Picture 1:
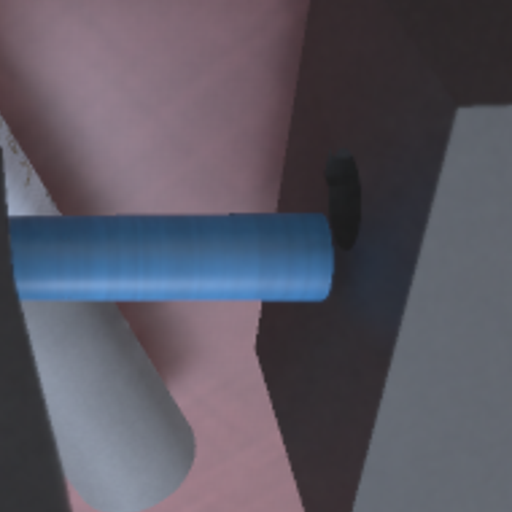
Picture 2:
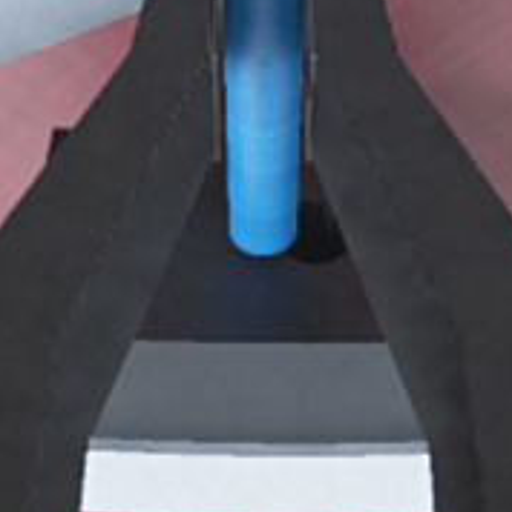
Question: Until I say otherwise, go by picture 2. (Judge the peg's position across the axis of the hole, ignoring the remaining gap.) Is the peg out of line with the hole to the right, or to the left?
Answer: left
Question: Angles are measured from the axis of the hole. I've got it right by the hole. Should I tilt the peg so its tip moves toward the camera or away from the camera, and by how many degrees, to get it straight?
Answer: Tip away from the camera, 2°
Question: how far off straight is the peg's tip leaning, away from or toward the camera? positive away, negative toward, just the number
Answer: -2°
